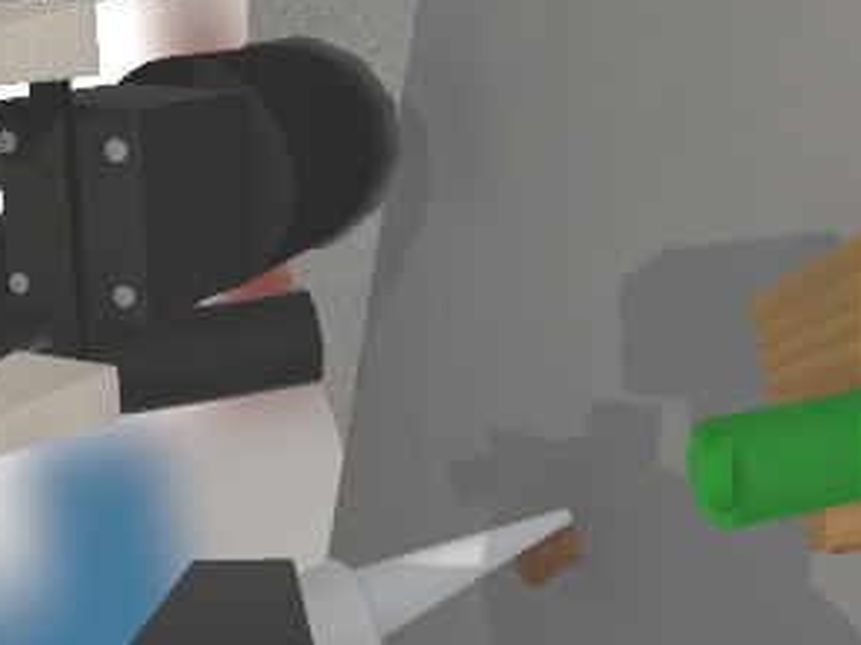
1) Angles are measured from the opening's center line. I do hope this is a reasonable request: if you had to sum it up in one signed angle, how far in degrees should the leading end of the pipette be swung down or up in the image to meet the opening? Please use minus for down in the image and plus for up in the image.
-11°

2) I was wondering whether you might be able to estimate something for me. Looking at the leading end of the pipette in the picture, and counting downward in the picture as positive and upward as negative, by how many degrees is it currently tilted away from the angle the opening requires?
-11°

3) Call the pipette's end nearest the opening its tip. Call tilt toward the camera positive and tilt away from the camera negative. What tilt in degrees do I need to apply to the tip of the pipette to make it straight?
+8°

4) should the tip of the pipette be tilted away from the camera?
no

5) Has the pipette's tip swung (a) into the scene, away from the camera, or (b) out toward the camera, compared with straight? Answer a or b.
a

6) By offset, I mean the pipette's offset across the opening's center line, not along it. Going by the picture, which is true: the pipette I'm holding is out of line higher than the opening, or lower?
lower

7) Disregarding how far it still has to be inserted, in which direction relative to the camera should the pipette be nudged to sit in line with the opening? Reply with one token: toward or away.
away
